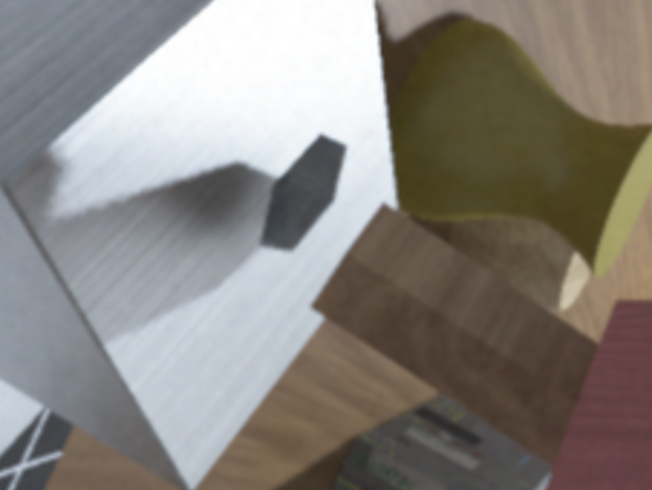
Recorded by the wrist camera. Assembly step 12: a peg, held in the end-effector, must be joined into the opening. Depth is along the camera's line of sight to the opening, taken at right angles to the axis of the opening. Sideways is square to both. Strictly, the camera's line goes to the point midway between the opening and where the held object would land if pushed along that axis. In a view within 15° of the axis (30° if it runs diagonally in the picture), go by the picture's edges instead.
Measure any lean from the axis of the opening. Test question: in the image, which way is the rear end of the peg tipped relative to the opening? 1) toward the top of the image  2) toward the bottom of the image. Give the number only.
2
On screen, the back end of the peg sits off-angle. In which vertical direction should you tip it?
Up
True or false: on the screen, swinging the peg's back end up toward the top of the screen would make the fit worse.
False
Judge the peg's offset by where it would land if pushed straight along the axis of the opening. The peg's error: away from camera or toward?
Toward the camera.
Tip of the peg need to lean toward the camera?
No
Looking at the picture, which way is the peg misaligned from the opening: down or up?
Down
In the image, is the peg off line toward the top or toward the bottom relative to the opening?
Toward the bottom
